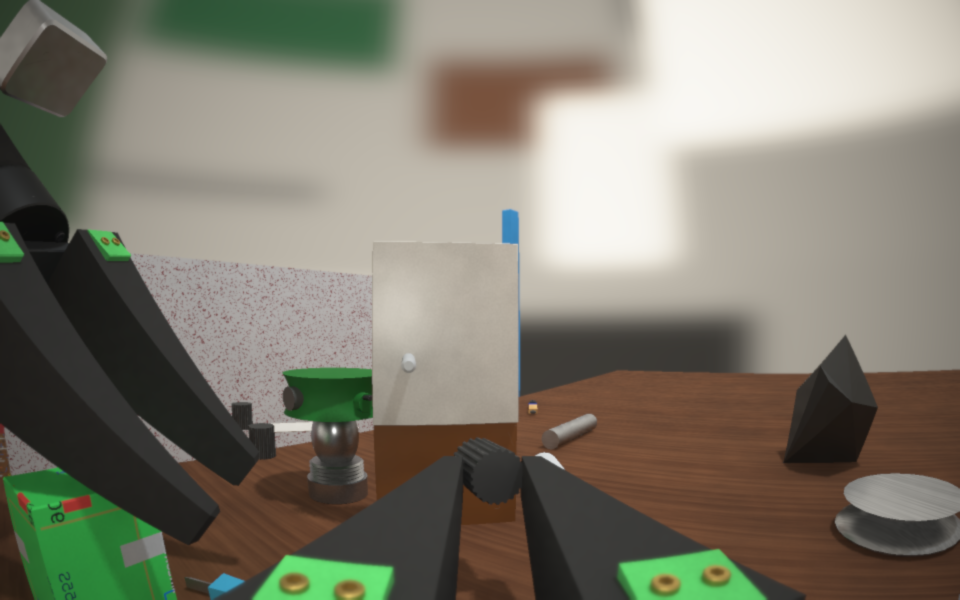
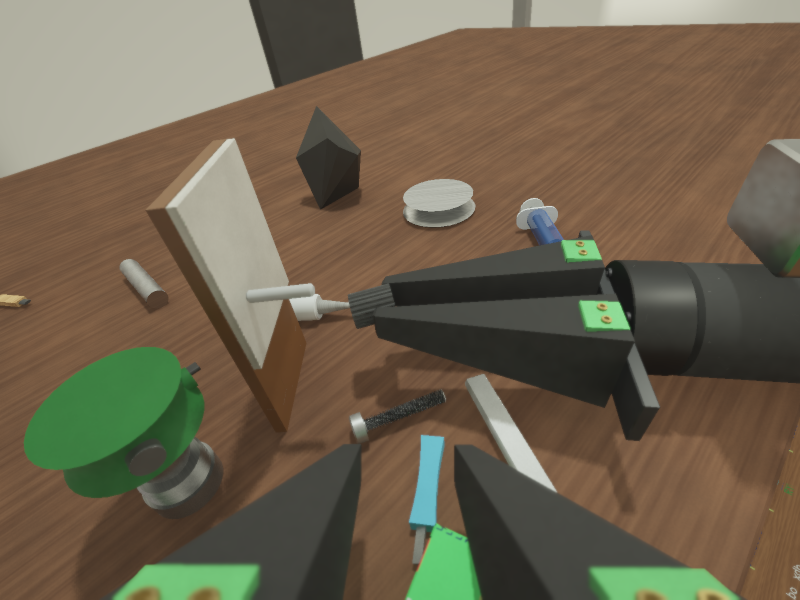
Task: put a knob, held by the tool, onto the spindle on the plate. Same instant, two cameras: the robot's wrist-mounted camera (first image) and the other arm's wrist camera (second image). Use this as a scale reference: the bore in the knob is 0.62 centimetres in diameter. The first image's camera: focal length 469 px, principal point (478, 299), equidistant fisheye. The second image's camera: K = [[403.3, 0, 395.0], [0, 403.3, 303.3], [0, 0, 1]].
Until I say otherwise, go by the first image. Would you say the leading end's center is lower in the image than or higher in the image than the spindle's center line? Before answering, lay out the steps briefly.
Leading end at (476, 462), spindle at (408, 365)
Gap along the axis ≈ 8.5 mm
Pushed straight on, it lands at (473, 456)
Its miss has a component of 92.3 px down in the image
Scale that way ≈ 2.48 px/mm
Offset = 92.3 / 2.48 = 37.2 mm
=> lower
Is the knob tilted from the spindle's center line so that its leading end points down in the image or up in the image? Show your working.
Leading end at (476, 462)
20 mm back along its center line: (495, 475)
If it were straight, that would be at (485, 479)
The difference has a component of 3.2 px up in the image
At about 2.7 px/mm, that's 3.2 / 2.7 = 1.2 mm
Its rear end leans asin(1.2 / 20) = 3° that way, so its leading end points down in the image
=> down
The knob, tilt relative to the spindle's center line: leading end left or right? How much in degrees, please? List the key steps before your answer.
Leading end at (476, 462)
20 mm back along its center line: (495, 475)
If it were straight, that would be at (485, 479)
The difference has a component of 10.1 px right
At about 2.88 px/mm, that's 10.1 / 2.88 = 3.5 mm
Its rear end leans asin(3.5 / 20) = 10° that way, so its leading end points left
=> left, 10 degrees
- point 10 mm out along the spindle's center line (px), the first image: (408, 368)
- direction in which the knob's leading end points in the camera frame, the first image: [-0.32, 0.11, 0.94]
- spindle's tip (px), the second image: (313, 289)
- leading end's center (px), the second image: (352, 311)
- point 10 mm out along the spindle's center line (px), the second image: (335, 287)
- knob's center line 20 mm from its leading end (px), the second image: (387, 302)
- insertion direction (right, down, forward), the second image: [-0.99, 0.10, 0.08]
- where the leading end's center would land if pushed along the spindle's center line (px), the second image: (337, 313)
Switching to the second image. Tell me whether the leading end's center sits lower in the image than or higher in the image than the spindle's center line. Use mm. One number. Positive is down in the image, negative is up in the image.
12.9
